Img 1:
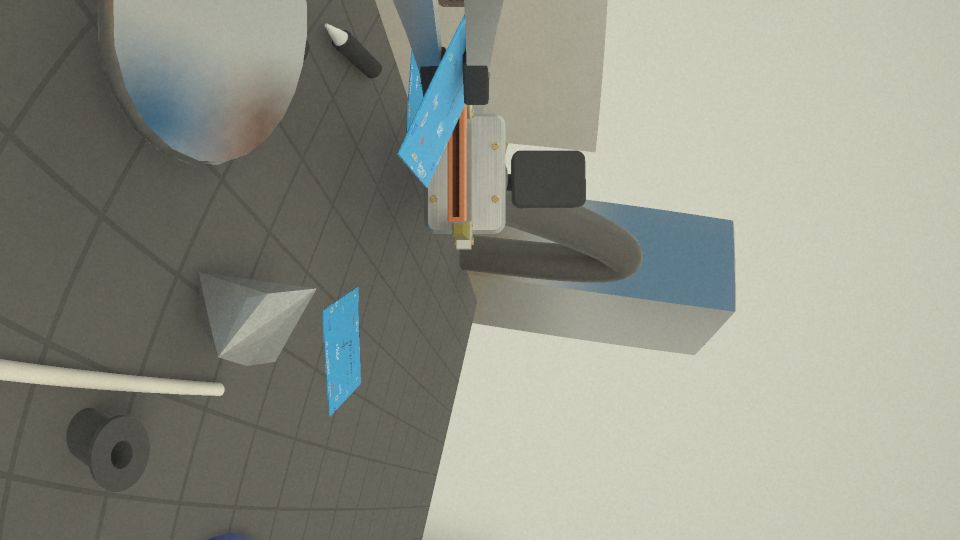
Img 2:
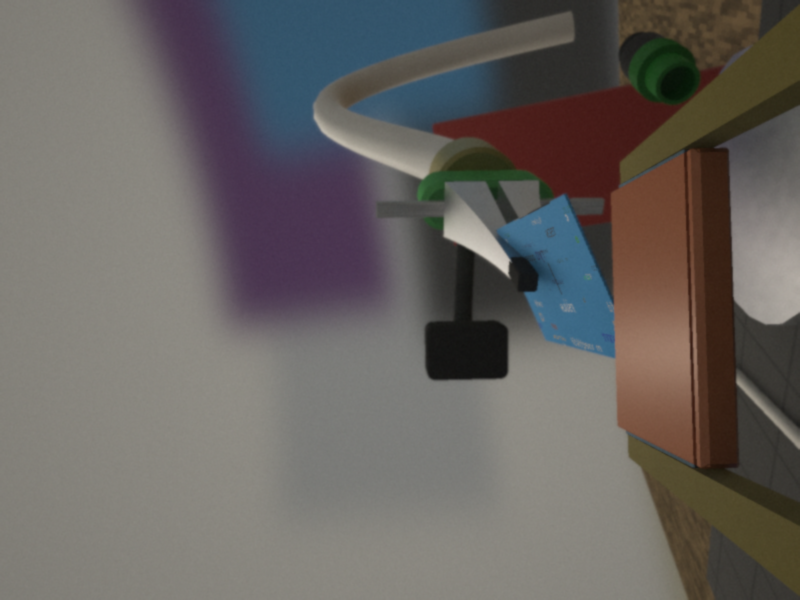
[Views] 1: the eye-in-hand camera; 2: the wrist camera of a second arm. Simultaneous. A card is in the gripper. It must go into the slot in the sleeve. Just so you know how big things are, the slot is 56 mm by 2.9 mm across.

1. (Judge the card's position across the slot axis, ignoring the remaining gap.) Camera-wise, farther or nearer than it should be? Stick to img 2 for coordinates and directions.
Farther
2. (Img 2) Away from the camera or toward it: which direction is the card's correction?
Toward the camera.
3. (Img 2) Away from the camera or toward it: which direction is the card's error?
Away from the camera.
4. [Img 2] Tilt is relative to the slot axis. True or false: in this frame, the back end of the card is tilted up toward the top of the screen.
True
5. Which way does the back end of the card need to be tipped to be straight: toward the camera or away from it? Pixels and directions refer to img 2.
The back end needs to be tipped away from the camera.
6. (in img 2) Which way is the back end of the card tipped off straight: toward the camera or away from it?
The back end is tipped toward the camera.
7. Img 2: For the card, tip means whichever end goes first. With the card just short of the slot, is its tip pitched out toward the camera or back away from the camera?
Back away from the camera
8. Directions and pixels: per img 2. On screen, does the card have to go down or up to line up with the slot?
Down
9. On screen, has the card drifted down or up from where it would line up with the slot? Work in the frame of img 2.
Up
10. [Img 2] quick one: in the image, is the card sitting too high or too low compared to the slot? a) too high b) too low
a
